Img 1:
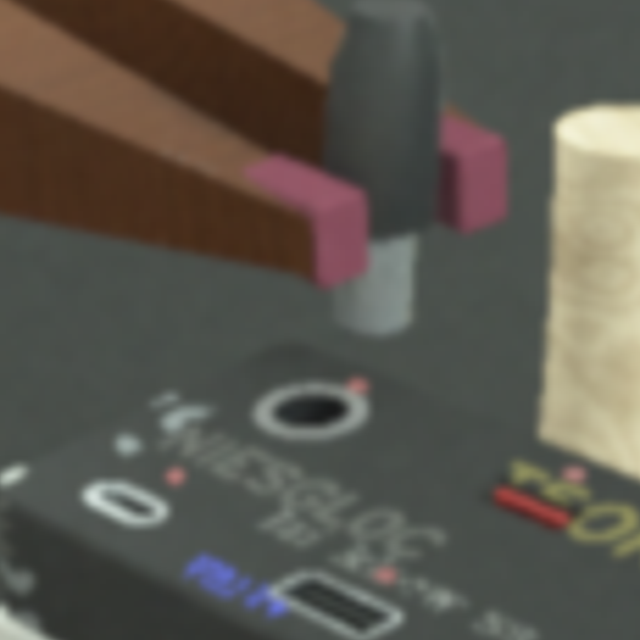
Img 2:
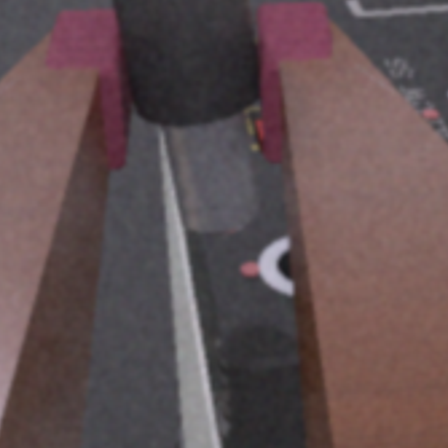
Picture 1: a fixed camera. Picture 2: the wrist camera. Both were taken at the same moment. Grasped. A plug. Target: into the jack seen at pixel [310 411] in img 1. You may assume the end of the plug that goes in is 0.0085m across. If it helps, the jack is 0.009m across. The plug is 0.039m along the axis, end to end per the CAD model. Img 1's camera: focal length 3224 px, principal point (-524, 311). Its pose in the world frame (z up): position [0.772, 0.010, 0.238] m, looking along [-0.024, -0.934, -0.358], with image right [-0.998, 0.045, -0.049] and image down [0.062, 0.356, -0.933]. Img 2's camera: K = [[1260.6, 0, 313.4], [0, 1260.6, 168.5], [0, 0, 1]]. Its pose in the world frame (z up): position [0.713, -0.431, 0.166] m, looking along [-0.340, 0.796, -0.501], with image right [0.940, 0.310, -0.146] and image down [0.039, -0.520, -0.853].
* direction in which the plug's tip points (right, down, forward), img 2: [0.13, 0.88, 0.46]
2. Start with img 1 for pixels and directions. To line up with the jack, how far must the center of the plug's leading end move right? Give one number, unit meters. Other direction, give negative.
-0.0072
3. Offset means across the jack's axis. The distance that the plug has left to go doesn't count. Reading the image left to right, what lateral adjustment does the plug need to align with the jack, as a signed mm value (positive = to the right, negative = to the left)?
-7.2 mm
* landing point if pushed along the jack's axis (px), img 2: (225, 275)
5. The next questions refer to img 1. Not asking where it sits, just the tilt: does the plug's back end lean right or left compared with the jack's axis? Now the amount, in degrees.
right, 6°
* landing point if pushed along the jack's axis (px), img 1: (373, 379)
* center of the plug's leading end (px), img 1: (370, 328)
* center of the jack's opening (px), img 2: (318, 264)
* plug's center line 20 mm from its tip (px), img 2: (188, 40)
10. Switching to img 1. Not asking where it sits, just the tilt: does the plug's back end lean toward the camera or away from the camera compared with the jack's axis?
away
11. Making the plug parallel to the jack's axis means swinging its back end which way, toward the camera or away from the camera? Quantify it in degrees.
toward, 3°
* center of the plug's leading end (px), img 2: (222, 220)
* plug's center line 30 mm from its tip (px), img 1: (386, 84)
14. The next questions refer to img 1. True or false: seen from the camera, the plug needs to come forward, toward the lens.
True
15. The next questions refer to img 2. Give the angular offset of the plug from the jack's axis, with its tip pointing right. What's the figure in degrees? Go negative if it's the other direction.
7
